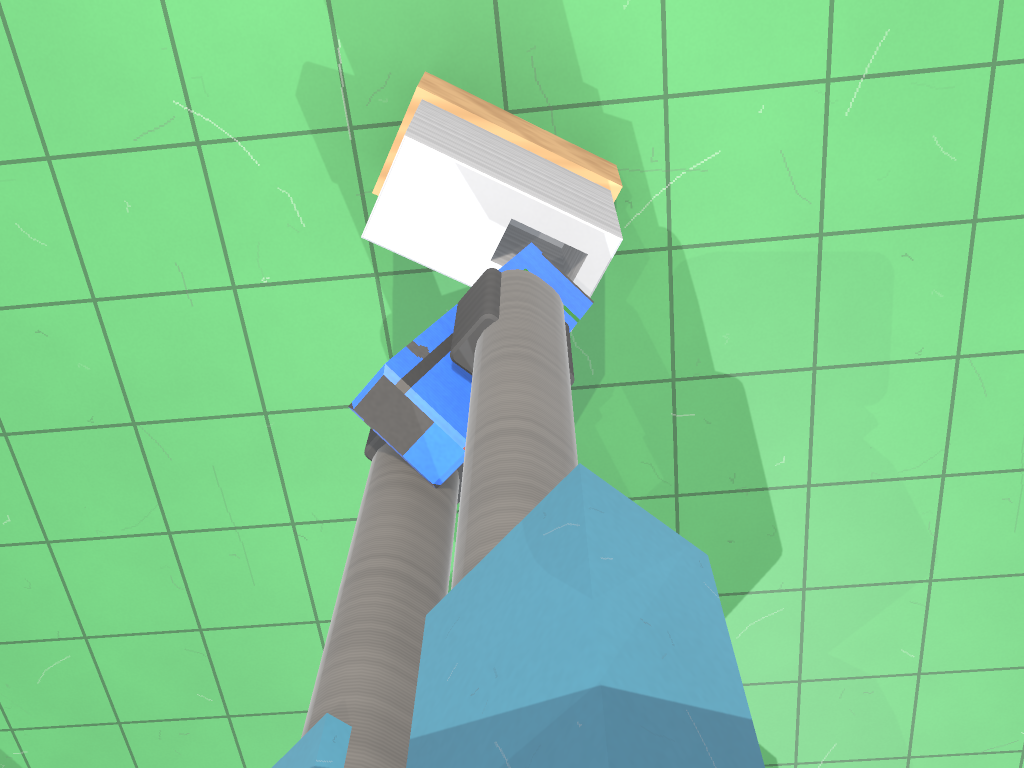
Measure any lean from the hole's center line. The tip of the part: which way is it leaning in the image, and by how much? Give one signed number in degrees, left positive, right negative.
-17°
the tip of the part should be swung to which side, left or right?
left
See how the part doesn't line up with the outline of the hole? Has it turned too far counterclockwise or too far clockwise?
clockwise
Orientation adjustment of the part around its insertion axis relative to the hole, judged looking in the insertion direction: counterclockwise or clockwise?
counterclockwise
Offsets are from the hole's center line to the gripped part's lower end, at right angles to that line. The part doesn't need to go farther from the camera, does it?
No, it doesn't.
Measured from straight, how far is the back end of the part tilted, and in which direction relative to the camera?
6°, toward the camera
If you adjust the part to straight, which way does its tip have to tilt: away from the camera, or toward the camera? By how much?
Toward the camera, 6 degrees
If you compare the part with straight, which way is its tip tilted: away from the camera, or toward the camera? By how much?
Away from the camera, 6 degrees
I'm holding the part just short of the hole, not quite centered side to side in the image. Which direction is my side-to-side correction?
Leftward.
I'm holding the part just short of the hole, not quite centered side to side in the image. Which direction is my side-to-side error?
Rightward.
